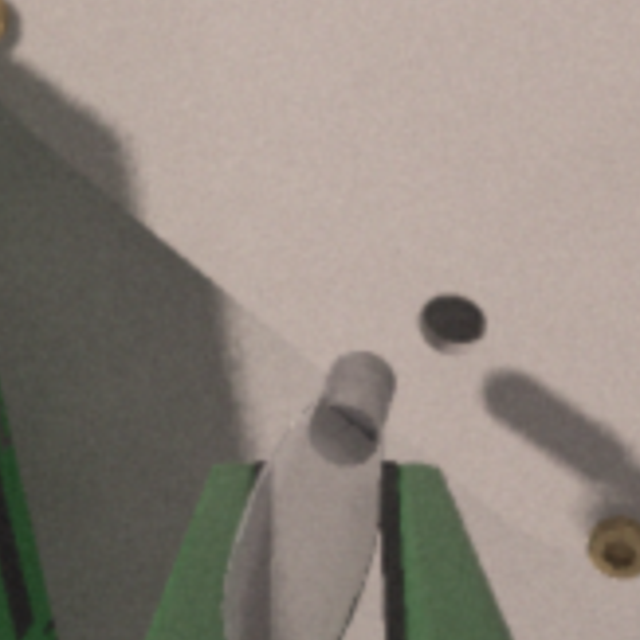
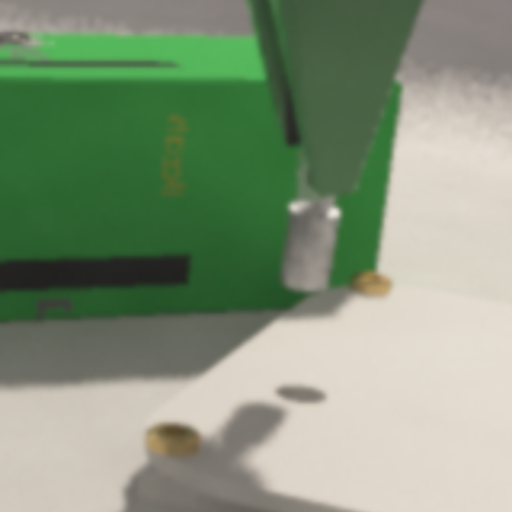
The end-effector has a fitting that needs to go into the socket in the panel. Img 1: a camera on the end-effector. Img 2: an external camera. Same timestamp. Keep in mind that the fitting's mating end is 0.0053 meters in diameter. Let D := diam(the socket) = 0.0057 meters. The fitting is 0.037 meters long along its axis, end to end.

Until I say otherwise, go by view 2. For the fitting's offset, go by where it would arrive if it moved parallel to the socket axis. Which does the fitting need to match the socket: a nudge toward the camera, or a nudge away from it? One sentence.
It needs a nudge toward the camera.
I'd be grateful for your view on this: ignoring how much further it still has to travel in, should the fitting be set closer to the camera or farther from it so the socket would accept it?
closer
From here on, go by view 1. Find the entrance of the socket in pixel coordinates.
(452, 325)
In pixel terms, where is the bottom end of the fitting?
(362, 379)
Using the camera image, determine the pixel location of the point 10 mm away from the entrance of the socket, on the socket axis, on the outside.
(428, 386)
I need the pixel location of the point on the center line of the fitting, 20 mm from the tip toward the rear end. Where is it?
(312, 526)
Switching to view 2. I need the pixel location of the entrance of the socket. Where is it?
(301, 394)
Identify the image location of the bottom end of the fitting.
(303, 282)
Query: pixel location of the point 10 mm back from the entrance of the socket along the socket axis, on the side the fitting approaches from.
(312, 306)
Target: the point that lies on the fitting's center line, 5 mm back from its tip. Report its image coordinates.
(310, 238)
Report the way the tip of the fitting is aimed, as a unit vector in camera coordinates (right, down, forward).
[-0.10, 0.88, 0.46]
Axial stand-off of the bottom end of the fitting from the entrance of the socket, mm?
11.1 mm
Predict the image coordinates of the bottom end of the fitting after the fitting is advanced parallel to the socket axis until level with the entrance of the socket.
(291, 379)
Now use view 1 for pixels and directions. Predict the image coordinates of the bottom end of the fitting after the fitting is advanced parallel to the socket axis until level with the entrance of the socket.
(394, 311)
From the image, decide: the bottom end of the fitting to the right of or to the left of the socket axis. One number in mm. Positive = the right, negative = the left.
-4.8
